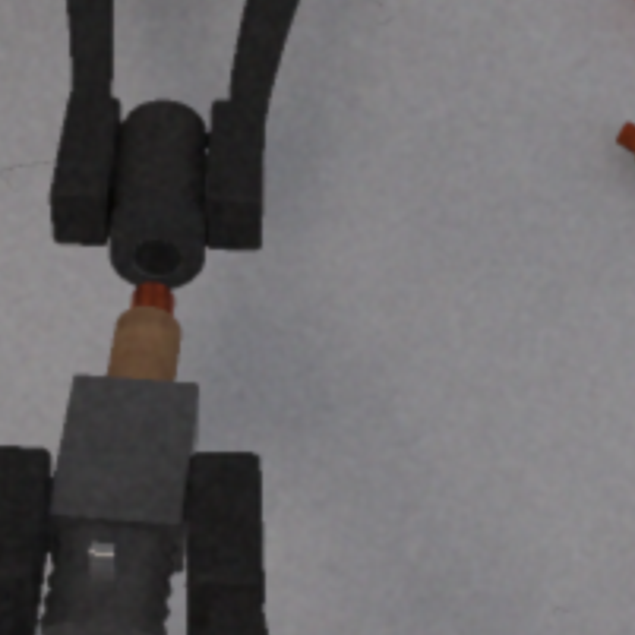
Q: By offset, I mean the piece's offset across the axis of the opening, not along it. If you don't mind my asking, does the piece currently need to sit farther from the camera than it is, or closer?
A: farther
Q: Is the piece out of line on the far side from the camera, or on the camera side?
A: On the camera side, 1.5 mm.
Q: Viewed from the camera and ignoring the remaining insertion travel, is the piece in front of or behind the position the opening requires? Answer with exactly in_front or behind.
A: in_front
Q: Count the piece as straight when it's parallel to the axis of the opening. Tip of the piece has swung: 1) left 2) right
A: 2
